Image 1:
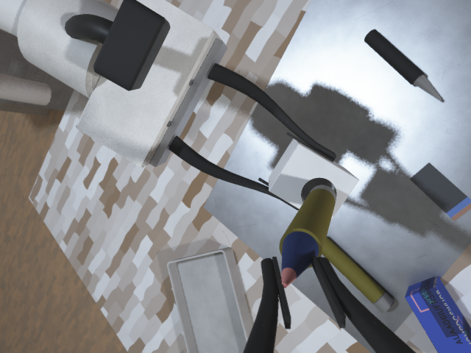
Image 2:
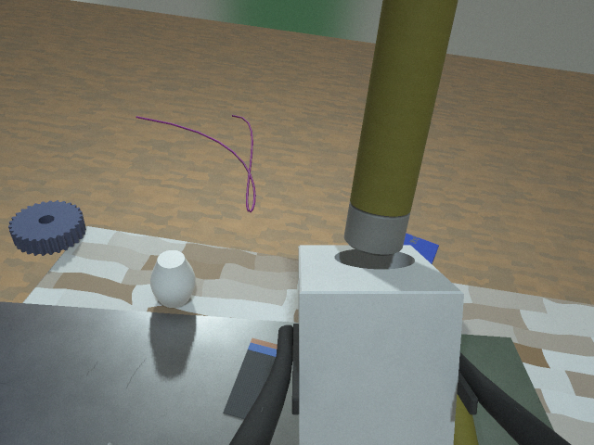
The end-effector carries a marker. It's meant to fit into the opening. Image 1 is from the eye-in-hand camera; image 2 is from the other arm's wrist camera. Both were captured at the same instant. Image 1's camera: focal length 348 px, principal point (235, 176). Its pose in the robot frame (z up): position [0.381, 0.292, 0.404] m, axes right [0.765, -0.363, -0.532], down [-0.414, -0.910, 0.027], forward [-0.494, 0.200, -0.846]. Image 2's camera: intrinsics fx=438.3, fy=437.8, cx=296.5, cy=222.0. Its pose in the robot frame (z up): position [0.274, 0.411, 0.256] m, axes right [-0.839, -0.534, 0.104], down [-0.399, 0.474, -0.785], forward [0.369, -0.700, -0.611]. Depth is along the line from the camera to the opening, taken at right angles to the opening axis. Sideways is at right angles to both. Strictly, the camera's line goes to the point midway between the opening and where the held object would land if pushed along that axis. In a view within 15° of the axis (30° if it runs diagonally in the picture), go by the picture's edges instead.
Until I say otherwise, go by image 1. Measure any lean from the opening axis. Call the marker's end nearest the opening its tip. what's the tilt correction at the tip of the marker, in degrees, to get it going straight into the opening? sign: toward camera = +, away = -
+8°

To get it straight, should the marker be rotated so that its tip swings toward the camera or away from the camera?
Toward the camera

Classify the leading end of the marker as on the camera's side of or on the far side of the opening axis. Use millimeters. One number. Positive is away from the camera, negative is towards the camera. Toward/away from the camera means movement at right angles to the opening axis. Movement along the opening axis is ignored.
+1.8

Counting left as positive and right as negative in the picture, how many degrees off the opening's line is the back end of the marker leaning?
11°

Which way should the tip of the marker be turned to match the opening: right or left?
Left

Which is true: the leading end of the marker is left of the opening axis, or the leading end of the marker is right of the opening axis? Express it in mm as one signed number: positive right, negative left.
+1.3

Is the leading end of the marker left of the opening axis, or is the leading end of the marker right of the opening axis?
Right
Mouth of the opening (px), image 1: (318, 194)
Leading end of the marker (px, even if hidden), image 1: (322, 197)
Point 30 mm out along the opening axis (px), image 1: (325, 206)
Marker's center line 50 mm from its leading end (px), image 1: (313, 218)
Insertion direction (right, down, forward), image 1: [0.10, -0.20, 0.98]
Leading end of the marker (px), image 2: (372, 243)
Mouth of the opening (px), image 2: (374, 258)
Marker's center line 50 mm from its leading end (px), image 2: (404, 77)
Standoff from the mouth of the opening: 4.1 mm
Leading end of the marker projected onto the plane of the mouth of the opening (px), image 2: (372, 256)
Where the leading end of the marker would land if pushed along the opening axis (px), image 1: (321, 196)

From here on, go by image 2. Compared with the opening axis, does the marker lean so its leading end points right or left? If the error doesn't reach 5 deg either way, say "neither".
Left

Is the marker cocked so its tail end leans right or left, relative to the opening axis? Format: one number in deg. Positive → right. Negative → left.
+8
